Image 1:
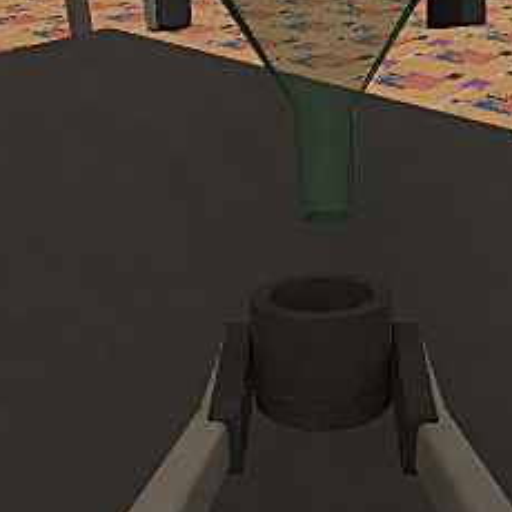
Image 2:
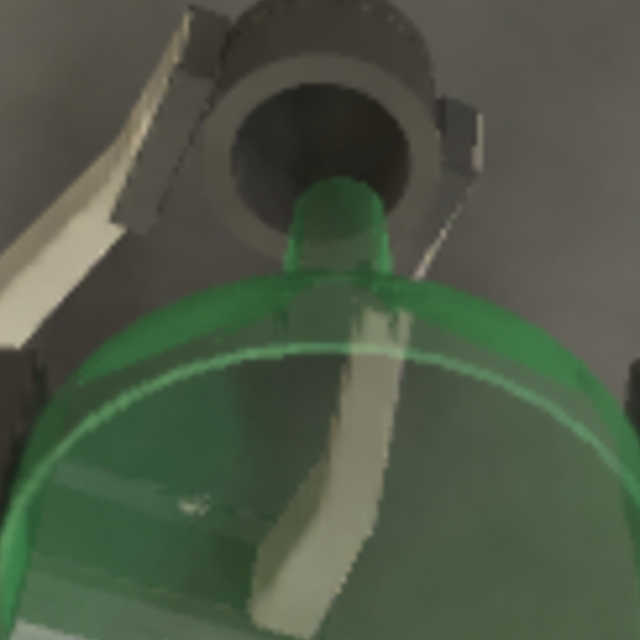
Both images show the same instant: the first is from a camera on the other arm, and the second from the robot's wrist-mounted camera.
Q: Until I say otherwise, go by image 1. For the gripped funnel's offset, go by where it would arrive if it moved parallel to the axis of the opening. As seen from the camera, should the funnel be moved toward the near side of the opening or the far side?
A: near
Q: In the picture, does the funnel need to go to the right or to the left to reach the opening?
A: It needs to go to the left.
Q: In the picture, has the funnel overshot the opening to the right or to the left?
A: It has overshot to the right.
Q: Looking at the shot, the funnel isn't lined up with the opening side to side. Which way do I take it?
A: Left
